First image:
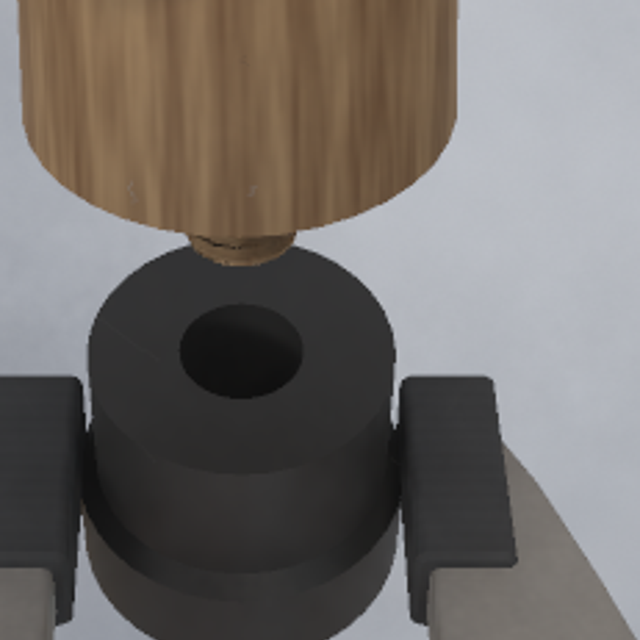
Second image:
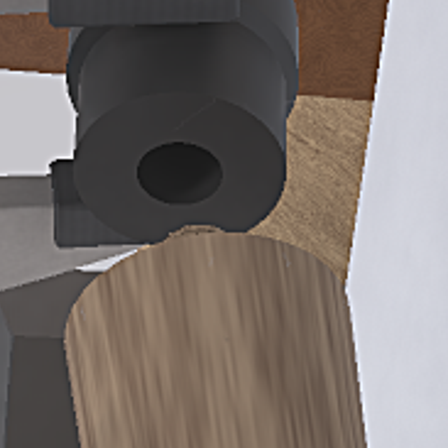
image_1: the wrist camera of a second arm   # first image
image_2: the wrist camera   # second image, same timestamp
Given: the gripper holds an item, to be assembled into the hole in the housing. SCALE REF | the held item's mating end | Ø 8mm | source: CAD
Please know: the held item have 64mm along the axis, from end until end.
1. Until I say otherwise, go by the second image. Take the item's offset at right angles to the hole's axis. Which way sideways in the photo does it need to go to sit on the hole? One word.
left

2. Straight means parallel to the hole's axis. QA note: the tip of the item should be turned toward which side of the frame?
Right

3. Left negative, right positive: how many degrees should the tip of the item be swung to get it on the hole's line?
7°
